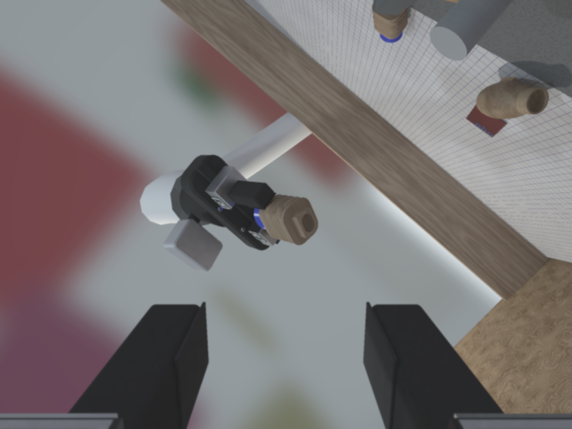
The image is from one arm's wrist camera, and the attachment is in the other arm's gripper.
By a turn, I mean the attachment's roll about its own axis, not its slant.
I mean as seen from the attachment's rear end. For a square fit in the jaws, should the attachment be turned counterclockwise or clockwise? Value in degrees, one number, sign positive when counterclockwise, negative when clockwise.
-17

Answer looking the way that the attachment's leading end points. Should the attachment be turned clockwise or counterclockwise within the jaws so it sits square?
Clockwise

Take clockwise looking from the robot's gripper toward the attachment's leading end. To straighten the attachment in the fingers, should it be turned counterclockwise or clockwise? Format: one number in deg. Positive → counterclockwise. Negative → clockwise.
-17

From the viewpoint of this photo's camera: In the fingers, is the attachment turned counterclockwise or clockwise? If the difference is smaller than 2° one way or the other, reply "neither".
Clockwise
